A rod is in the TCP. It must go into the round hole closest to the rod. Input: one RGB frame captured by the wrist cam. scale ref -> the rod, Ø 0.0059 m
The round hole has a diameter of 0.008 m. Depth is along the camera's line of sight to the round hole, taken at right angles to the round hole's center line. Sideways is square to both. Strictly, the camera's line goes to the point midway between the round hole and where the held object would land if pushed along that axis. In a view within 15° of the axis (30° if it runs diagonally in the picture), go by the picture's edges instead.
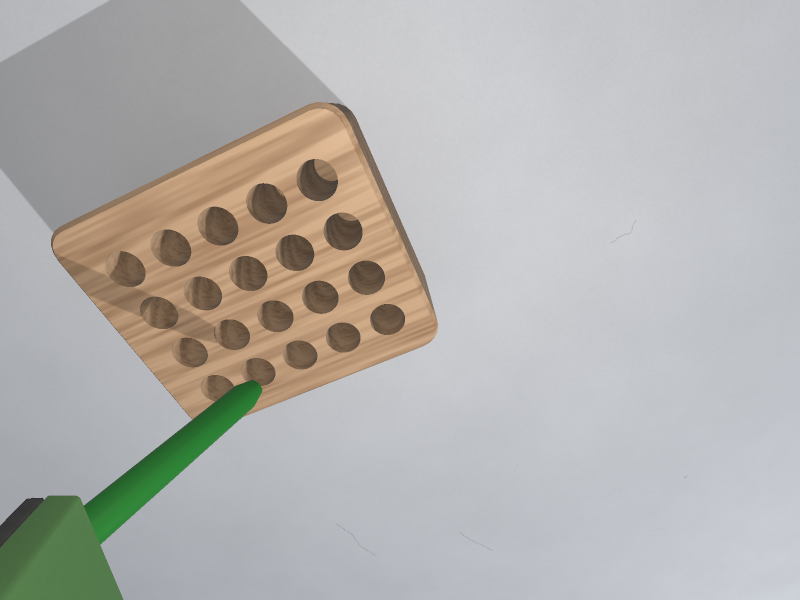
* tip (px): x=255, y=387
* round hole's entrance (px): x=258, y=372
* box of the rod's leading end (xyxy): [248, 380, 262, 394]
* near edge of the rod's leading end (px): x=257, y=381
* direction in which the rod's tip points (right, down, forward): [0.39, -0.40, 0.83]
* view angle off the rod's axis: 55.3°

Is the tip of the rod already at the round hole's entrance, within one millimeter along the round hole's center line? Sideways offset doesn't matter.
no
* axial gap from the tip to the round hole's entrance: 9 mm
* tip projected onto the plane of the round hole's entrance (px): x=265, y=364

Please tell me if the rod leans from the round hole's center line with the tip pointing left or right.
right

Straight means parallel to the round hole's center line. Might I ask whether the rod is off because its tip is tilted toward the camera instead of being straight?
Yes

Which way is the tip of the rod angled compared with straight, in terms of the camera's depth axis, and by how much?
Toward the camera, 12.7°

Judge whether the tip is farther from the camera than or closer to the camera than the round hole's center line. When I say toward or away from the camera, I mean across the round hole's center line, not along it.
closer
